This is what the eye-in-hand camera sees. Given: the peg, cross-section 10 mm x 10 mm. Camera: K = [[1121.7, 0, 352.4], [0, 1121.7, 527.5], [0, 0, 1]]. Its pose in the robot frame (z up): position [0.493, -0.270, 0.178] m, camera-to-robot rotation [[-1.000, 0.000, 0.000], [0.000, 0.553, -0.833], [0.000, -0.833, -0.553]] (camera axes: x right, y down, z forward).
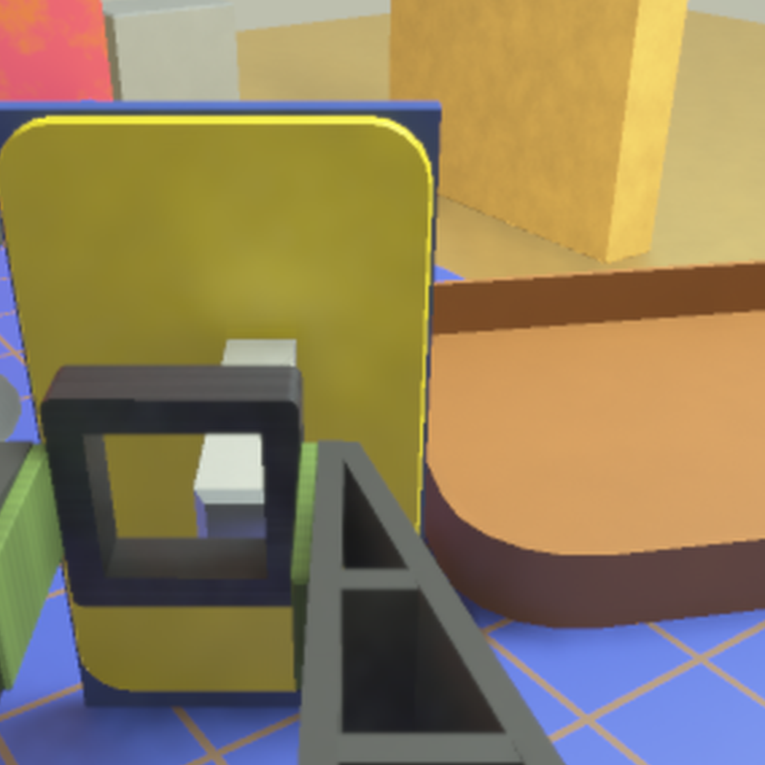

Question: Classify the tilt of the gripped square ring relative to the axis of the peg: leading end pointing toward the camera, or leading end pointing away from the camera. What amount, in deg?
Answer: 0 degrees
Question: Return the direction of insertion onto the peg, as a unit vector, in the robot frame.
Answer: [0.00, -1.00, 0.00]
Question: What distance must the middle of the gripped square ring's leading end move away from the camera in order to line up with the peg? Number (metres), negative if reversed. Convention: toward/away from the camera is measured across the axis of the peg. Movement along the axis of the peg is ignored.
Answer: 0.0092
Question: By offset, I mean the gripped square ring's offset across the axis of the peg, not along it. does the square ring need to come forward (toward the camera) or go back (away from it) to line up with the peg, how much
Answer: back, 9.2 mm
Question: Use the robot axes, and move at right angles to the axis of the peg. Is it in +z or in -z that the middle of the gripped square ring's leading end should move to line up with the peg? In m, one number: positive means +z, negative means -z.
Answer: -0.0105
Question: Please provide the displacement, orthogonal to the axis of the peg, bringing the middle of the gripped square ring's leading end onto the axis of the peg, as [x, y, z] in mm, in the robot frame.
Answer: [-4.5, 0.0, -10.5]
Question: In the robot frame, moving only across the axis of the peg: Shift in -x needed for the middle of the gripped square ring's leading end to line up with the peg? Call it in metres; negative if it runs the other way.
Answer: 0.0045
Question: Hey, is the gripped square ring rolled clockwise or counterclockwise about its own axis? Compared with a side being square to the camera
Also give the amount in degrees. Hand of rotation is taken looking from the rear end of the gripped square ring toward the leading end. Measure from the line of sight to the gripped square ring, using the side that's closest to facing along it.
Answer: 16 degrees counterclockwise
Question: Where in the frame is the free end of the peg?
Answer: (238, 531)
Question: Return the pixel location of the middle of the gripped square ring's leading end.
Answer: (188, 470)
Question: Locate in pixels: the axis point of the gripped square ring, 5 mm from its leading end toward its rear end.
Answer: (182, 494)
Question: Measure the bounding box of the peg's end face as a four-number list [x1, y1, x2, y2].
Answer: [204, 504, 271, 557]
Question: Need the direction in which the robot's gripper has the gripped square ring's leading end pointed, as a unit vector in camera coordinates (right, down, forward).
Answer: [0.00, -0.55, 0.83]
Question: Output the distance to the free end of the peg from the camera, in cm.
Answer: 13.2 cm
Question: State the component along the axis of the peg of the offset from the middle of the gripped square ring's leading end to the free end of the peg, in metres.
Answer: 0.0038
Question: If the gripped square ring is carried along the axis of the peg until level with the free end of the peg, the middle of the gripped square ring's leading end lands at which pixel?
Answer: (192, 452)
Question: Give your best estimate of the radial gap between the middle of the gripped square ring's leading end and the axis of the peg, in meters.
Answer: 0.0114
